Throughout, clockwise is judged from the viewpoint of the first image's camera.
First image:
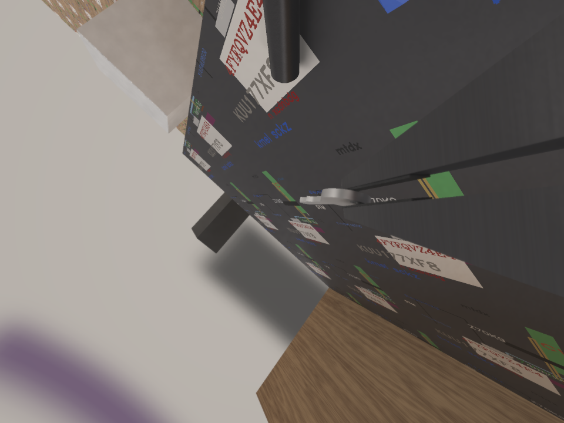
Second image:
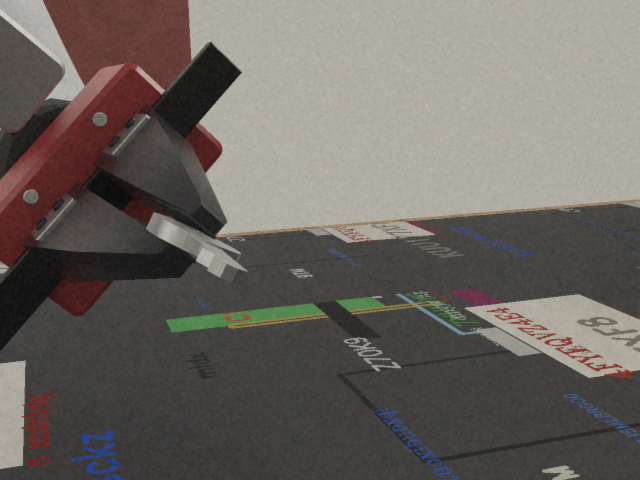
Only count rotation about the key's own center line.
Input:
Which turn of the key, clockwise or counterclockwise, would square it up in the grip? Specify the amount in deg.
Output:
Counterclockwise, 16°
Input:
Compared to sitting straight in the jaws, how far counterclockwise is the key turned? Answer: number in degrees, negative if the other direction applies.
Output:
-16
